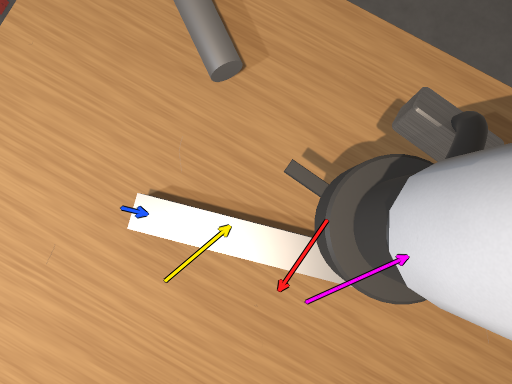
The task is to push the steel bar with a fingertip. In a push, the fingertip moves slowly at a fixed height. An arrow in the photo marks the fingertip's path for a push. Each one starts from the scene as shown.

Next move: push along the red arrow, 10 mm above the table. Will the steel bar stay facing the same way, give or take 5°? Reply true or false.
false

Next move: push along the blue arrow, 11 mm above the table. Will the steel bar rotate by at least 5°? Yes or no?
No

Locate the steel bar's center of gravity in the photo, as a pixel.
(262, 243)
